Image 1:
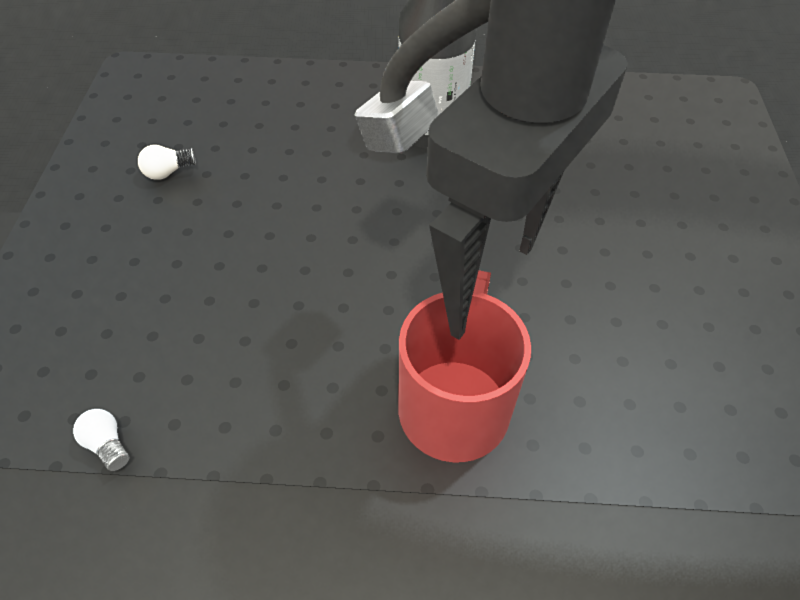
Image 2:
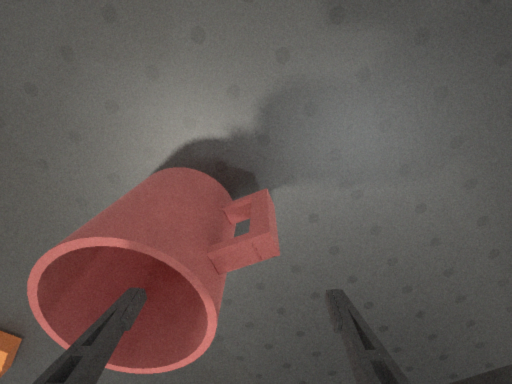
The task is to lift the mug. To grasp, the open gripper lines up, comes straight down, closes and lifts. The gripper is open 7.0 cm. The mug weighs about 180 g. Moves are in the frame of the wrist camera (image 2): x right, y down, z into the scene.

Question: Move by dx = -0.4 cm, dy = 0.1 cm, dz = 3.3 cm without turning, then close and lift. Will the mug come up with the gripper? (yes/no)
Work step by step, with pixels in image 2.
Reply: Open fingertips: (168, 268) and (299, 269)
Their height above the table: 4.6 cm
Way in: clear.
The fingers overlap it by 3.4 cm from their tips.
Width at the pads: 0.3 cm
Once gripped, the pads press on it head-on.
Weight: about 180 g
Center of mass: (176, 242), 2.9 cm horizontally from the middle of where it's gripped
The pads can hold that.
Answer: yes
